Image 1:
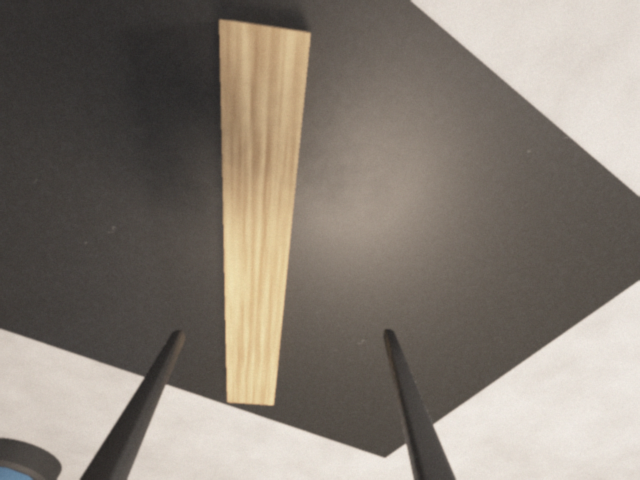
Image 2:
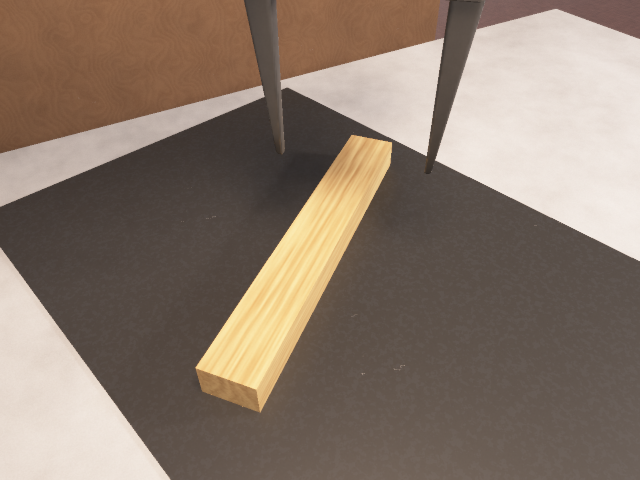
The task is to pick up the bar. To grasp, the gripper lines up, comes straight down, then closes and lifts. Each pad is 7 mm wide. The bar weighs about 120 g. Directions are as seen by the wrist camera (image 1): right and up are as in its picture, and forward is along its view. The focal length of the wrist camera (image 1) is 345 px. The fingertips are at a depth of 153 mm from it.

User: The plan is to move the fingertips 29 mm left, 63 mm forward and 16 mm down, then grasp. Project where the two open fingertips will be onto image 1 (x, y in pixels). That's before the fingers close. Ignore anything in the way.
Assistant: (177, 332) and (318, 331)

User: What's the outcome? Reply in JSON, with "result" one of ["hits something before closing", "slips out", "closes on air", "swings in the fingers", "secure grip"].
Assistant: {"result": "closes on air"}

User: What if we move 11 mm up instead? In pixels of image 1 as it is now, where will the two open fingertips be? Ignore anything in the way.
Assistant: (183, 310) and (383, 309)

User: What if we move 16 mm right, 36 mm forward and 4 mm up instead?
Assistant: (239, 308) and (401, 307)

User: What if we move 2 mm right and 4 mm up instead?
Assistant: (189, 325) and (388, 324)

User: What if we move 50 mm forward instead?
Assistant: (217, 310) and (368, 310)

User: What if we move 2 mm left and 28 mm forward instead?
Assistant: (202, 319) and (370, 318)

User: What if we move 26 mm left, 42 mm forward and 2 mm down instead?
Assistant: (168, 317) and (324, 317)

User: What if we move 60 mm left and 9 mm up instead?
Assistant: (48, 314) and (248, 313)

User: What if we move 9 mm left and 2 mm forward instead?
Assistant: (167, 332) and (363, 331)
